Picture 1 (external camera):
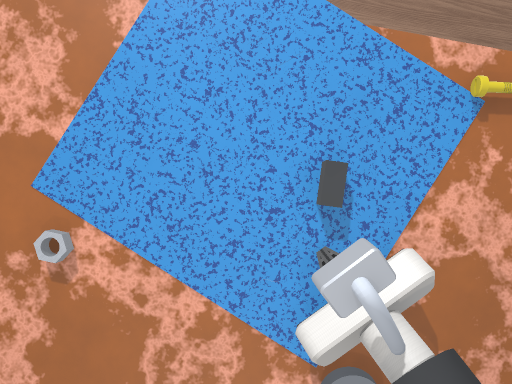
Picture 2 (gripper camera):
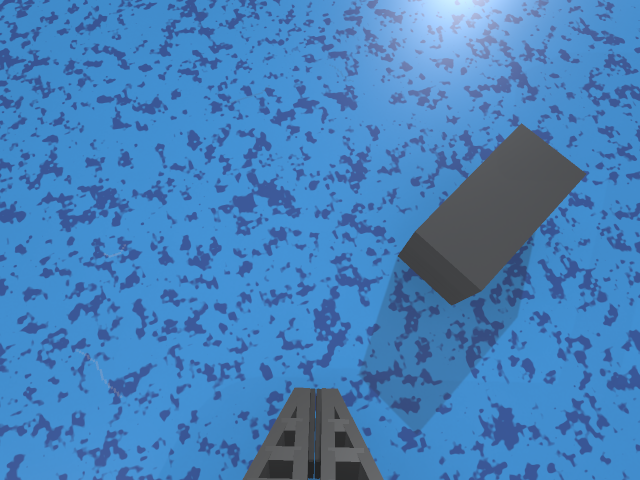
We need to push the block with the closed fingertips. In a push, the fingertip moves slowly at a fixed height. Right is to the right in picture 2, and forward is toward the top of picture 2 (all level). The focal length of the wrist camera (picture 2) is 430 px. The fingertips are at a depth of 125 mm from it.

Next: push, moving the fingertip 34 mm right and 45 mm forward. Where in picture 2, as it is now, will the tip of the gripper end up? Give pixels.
[422, 247]

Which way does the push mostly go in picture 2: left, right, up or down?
up

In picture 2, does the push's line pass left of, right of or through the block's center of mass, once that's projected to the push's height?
Left of it

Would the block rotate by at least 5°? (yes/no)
yes
